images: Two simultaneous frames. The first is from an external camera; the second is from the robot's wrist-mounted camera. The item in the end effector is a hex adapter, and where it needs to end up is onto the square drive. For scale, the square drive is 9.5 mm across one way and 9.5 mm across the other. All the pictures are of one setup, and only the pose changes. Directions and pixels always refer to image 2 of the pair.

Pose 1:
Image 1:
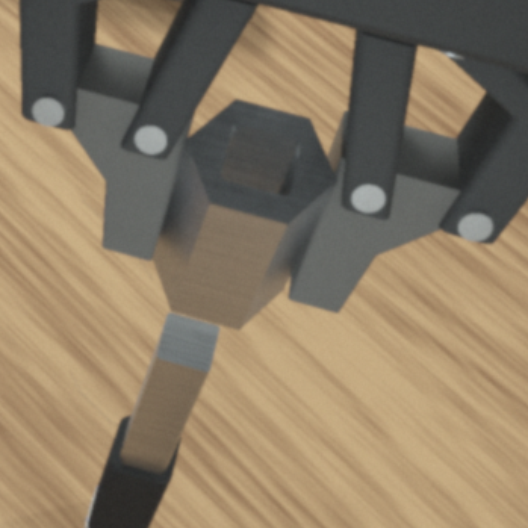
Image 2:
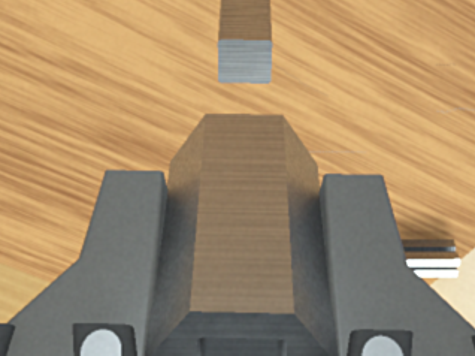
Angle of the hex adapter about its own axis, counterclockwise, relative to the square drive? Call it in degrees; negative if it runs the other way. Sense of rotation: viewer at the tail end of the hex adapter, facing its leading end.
0

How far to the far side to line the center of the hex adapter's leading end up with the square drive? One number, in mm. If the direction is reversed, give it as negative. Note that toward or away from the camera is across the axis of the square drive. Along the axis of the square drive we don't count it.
0

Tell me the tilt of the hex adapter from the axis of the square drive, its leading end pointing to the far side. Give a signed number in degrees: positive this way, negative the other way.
0
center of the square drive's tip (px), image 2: (244, 62)

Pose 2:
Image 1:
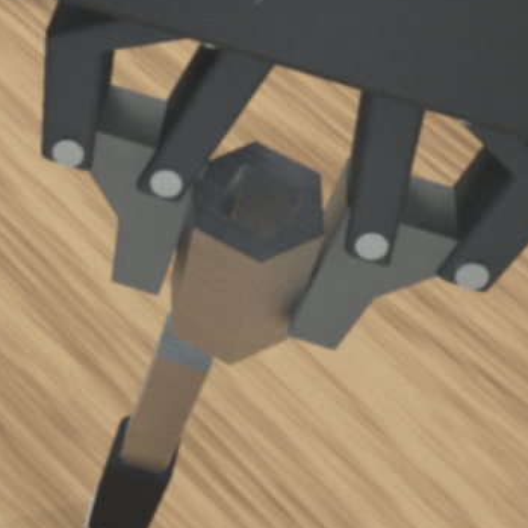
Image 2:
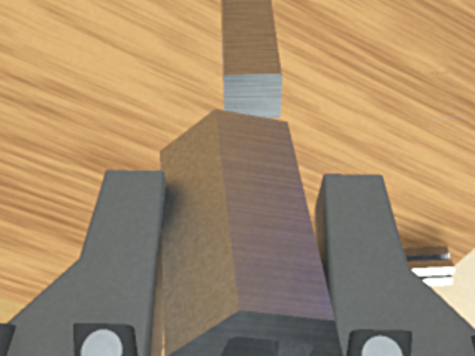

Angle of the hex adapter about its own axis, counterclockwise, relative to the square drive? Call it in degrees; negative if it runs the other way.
-18

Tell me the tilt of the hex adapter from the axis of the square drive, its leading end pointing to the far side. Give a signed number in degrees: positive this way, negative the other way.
-1
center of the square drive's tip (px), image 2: (252, 97)

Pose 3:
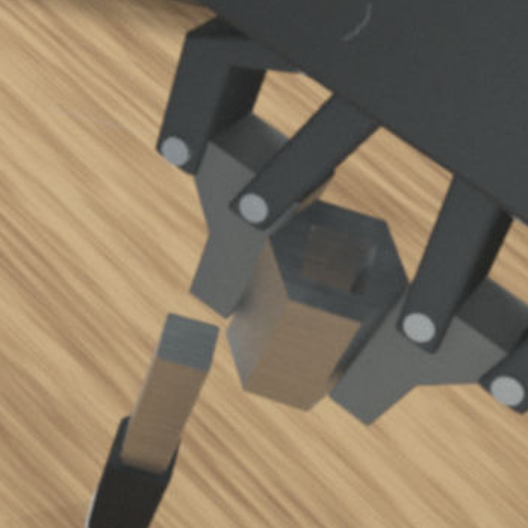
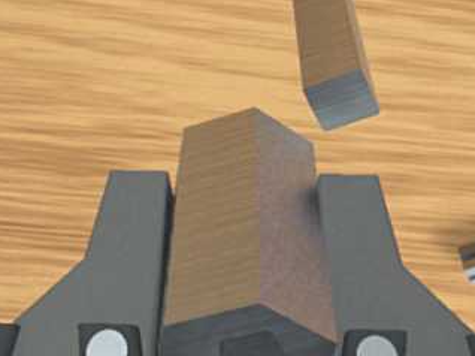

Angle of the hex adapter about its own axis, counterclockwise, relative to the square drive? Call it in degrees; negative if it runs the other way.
-3

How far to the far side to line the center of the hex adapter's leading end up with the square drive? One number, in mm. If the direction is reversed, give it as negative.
-4

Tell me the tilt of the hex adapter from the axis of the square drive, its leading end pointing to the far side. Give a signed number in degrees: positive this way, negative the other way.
0
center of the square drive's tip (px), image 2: (341, 101)

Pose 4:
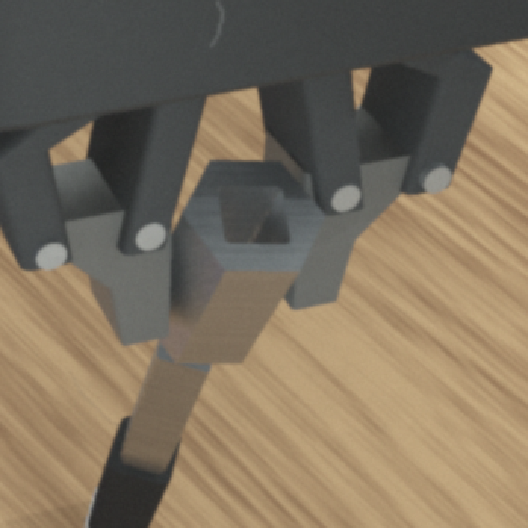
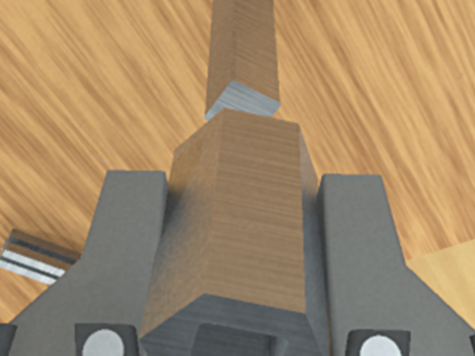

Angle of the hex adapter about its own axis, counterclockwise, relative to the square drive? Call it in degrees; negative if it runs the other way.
+19

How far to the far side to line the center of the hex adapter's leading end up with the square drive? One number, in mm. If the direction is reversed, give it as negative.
+1

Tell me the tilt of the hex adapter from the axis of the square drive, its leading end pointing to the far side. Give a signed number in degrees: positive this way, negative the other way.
+2
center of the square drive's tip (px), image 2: (242, 111)
